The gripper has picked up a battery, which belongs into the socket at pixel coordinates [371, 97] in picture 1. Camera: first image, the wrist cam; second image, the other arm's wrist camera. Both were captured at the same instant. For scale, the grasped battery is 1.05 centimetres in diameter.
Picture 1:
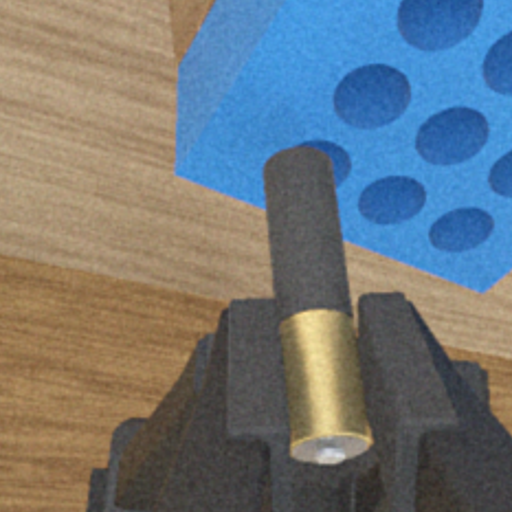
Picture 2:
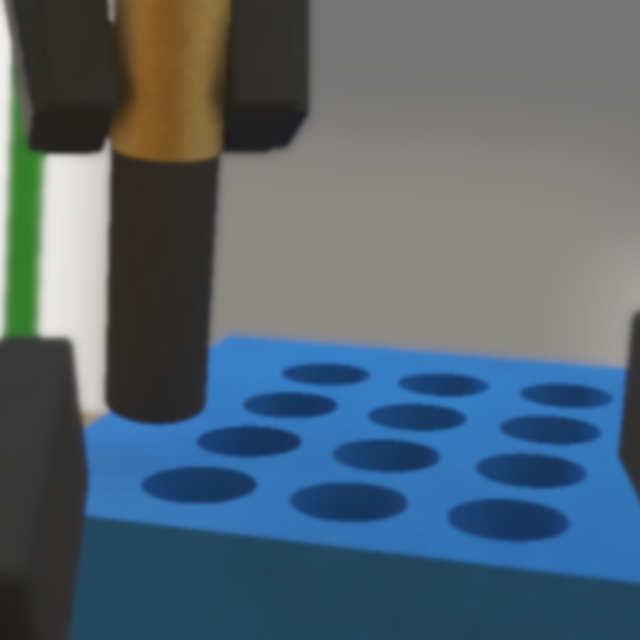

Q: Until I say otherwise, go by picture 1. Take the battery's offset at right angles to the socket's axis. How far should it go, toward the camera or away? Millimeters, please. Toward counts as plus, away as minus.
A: +5 mm
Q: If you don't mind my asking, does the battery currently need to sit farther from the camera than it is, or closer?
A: closer
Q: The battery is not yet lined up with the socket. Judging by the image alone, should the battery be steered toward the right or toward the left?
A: Toward the right
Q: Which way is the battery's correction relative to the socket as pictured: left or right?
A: Right
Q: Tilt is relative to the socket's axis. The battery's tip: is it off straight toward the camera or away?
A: Toward, by 10°.
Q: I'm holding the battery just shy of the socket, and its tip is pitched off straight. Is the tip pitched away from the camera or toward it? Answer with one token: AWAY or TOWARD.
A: TOWARD
